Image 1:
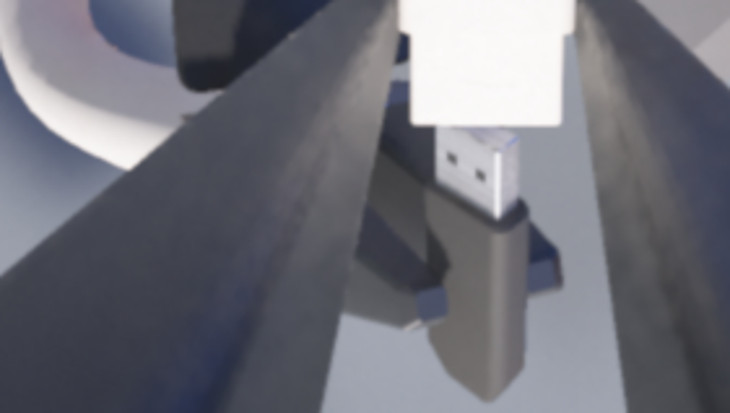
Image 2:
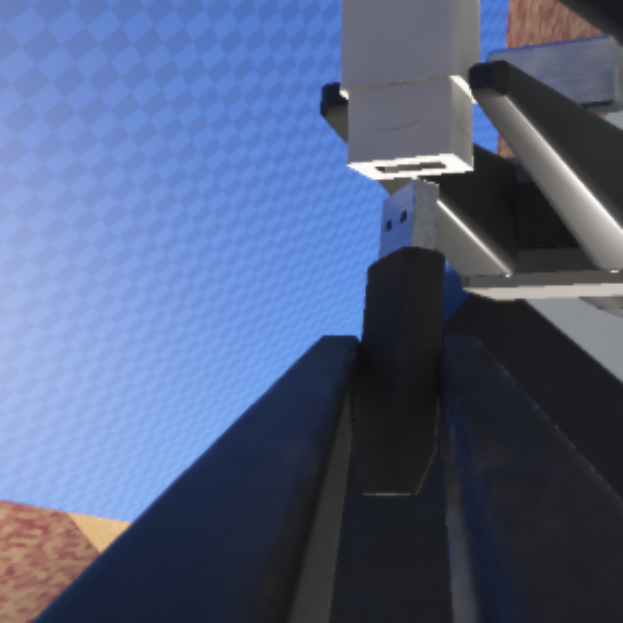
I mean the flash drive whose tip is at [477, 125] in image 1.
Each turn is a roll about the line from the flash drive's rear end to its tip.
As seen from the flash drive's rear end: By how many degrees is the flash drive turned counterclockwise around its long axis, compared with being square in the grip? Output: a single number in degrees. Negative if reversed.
-28

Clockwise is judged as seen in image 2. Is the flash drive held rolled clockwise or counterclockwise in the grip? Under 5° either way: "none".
Clockwise

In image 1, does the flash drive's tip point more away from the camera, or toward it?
Toward

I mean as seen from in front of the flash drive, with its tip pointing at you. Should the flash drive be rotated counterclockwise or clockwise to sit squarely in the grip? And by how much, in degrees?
Clockwise, 28°

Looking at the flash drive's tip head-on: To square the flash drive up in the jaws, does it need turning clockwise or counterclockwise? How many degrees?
Clockwise, 28°
